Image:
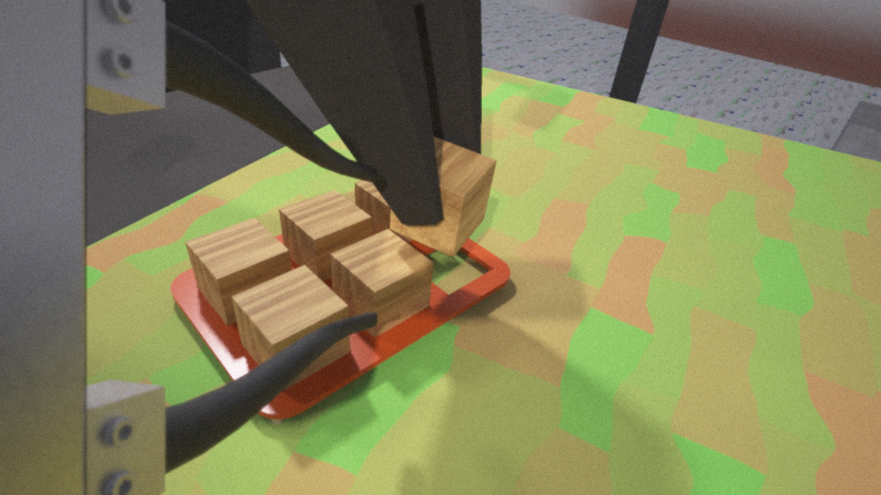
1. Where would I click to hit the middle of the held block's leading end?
[438, 224]
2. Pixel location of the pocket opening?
[449, 264]
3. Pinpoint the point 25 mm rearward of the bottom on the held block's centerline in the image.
[445, 173]
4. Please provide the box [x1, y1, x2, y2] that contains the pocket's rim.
[405, 238, 493, 294]
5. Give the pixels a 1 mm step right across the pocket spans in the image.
2.1
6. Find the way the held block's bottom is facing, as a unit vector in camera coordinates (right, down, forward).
[-0.11, 0.74, 0.66]
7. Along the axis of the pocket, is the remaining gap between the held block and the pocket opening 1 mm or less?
no
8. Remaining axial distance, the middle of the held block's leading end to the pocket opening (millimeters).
30.0 mm
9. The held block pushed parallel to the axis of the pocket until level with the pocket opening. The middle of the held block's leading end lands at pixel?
[432, 279]
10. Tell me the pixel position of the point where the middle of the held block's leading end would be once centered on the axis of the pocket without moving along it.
[455, 210]
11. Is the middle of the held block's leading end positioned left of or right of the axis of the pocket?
left
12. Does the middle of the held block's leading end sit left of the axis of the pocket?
yes
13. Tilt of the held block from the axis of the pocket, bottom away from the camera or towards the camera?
away
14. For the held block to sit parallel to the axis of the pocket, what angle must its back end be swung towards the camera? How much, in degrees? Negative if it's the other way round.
-5
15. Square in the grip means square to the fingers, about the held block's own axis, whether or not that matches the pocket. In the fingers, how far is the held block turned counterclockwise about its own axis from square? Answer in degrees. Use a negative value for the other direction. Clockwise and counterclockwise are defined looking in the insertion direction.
-2
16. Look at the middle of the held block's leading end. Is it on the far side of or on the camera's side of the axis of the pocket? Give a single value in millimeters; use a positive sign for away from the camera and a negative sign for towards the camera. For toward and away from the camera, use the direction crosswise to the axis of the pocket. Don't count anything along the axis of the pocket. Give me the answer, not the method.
-11.9
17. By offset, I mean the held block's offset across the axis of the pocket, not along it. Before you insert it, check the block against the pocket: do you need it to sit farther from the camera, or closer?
Farther
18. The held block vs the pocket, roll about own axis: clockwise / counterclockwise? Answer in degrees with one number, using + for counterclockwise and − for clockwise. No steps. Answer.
19
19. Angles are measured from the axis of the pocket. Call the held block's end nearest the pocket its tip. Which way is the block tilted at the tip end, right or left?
Left
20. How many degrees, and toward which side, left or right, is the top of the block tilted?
2 degrees, right
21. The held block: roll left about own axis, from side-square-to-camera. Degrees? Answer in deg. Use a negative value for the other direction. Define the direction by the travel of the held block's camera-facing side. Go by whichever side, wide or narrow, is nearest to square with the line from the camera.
24
